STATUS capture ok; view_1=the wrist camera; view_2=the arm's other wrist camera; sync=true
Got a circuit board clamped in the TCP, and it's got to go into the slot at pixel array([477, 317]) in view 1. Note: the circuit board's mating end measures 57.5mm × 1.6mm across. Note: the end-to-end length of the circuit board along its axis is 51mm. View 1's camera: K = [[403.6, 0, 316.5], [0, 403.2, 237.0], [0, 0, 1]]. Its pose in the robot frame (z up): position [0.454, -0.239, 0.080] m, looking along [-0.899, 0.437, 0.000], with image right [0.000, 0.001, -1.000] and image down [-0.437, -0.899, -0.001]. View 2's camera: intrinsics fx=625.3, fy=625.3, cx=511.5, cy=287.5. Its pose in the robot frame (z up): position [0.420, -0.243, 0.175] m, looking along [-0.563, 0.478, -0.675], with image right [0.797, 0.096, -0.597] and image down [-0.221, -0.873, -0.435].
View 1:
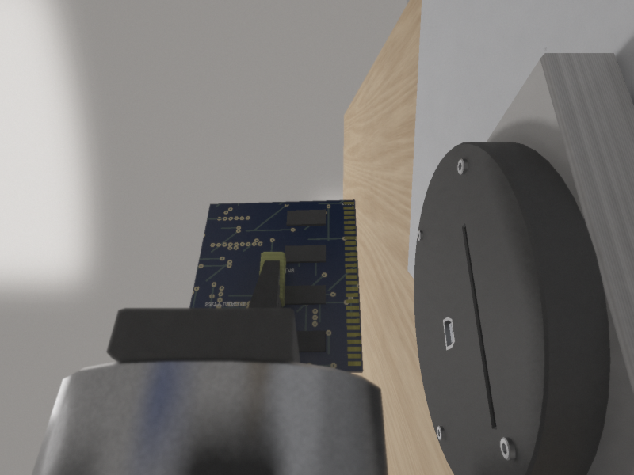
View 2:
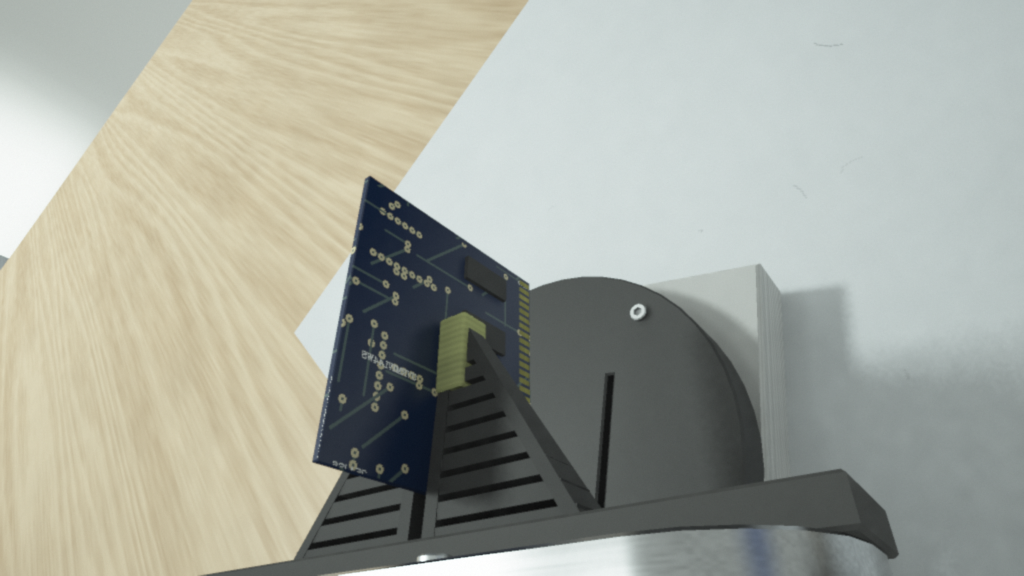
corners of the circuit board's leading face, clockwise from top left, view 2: [524, 289], [529, 286], [531, 518], [525, 520]
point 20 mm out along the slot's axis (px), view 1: [408, 317]
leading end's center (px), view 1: [358, 275]
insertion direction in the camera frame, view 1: [1.00, 0.00, 0.00]
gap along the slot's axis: 34 mm
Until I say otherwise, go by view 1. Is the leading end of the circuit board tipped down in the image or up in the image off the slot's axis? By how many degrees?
up, 1 degree
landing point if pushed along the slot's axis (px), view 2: [603, 433]
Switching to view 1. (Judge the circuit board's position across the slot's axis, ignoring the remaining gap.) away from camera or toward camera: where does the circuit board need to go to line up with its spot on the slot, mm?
toward camera, 4 mm
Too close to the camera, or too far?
Too far.
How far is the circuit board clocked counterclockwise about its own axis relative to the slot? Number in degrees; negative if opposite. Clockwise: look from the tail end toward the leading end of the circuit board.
10
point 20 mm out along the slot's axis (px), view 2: [558, 463]
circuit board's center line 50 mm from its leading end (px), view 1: [197, 278]
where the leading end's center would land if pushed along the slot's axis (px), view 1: [470, 275]
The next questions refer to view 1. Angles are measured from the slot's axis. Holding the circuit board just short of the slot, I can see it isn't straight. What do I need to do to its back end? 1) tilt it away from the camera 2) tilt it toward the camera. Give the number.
2
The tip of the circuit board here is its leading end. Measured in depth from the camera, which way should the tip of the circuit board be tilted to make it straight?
Away from the camera
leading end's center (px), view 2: [528, 391]
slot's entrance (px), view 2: [601, 482]
